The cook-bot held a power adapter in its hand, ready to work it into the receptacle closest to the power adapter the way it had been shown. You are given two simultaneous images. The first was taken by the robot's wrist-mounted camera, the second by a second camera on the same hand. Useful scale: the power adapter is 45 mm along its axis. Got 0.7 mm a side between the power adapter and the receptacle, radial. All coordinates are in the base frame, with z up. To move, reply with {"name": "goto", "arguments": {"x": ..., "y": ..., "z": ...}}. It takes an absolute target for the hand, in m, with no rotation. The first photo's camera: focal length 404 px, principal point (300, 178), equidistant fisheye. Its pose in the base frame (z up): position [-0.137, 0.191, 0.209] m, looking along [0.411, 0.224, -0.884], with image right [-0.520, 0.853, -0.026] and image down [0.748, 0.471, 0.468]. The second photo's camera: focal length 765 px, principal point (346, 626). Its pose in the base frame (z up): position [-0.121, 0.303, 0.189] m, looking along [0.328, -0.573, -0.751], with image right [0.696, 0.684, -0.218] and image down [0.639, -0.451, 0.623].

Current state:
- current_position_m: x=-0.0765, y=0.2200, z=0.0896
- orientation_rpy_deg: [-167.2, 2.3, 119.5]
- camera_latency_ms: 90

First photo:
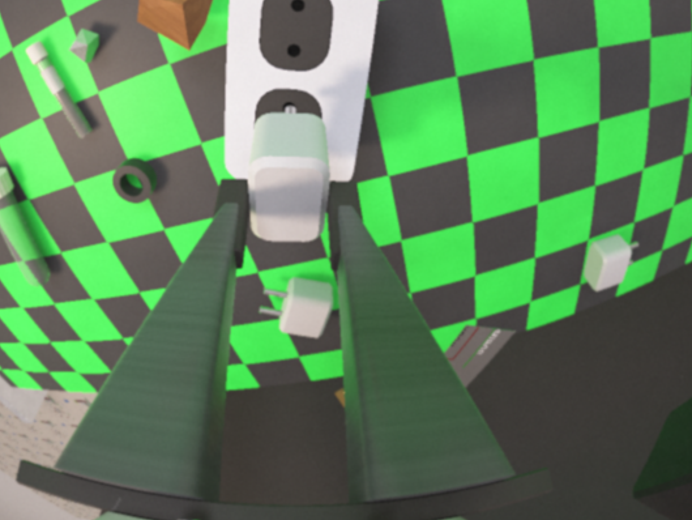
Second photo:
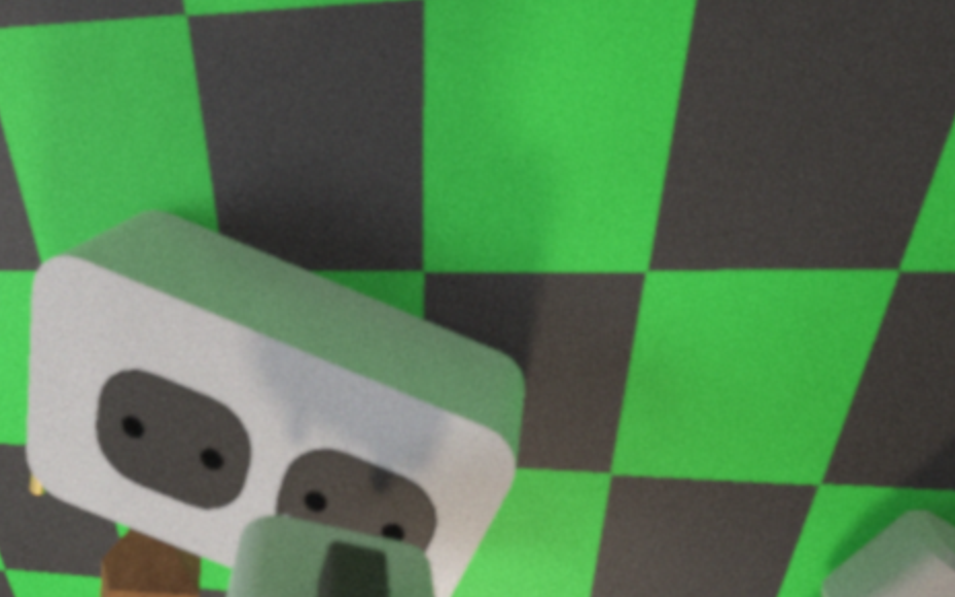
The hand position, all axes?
x=-0.0765, y=0.2200, z=0.0896
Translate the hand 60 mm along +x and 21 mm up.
{"name": "goto", "arguments": {"x": -0.0165, "y": 0.2200, "z": 0.1106}}
